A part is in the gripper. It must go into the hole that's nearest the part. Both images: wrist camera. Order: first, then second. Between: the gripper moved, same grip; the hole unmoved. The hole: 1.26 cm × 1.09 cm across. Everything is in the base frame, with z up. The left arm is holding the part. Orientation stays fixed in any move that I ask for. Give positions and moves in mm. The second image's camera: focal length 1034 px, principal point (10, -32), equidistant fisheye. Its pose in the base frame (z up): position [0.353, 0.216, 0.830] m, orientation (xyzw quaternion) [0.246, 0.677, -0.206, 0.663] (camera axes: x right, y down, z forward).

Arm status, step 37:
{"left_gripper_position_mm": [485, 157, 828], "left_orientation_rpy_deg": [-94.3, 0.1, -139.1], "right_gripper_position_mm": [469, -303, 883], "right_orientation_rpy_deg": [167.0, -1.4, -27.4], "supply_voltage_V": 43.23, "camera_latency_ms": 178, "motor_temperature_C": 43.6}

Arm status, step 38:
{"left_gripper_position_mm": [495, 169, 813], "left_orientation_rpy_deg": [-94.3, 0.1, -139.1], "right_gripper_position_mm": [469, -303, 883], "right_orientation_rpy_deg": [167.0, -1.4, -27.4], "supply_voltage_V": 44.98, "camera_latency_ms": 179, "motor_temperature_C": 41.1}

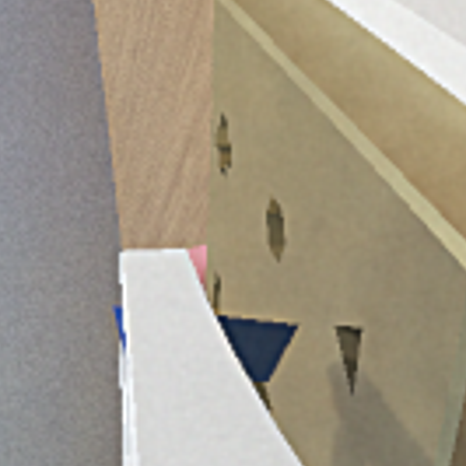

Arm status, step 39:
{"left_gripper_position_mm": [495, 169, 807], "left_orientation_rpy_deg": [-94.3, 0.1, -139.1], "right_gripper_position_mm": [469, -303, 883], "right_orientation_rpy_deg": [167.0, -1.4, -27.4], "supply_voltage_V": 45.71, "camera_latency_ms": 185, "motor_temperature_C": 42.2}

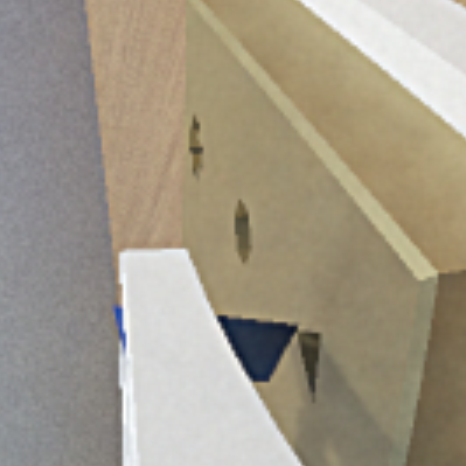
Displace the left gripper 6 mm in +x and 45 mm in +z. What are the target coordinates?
[501, 169, 852]

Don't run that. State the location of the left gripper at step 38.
[495, 169, 813]

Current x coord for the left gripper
495 mm
